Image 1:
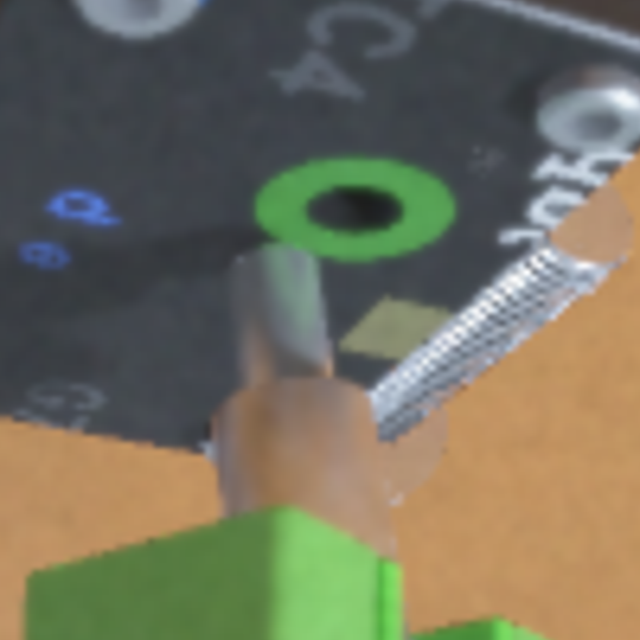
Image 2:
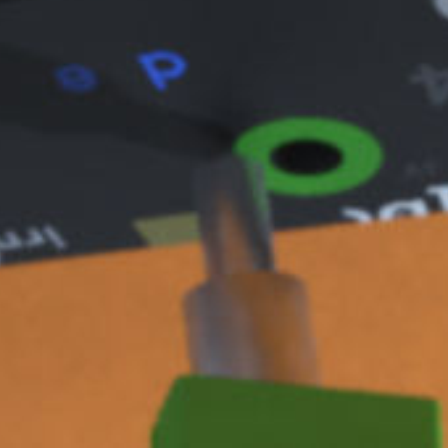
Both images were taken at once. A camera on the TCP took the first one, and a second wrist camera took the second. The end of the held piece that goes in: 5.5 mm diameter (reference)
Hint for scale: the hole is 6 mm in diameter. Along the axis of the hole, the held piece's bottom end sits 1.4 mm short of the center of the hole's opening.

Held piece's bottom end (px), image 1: (269, 260)
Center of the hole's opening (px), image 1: (354, 209)
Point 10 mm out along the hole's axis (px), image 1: (354, 360)
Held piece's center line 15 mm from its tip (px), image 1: (300, 478)
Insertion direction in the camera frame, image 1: [0.01, -0.94, 0.35]
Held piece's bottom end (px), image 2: (226, 163)
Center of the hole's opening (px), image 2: (306, 157)
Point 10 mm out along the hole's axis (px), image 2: (306, 273)
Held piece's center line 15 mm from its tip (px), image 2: (251, 346)
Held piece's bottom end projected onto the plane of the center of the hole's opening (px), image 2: (227, 147)
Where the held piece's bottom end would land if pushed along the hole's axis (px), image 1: (270, 240)

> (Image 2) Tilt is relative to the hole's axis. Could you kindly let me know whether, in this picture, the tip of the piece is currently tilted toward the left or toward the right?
The tip is tilted toward the left.

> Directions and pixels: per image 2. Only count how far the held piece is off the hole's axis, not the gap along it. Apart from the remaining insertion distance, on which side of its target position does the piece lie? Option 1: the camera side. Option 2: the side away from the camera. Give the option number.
1

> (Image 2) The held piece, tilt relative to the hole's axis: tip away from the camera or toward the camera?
Toward

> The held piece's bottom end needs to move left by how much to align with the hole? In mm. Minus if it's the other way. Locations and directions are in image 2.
-6.2
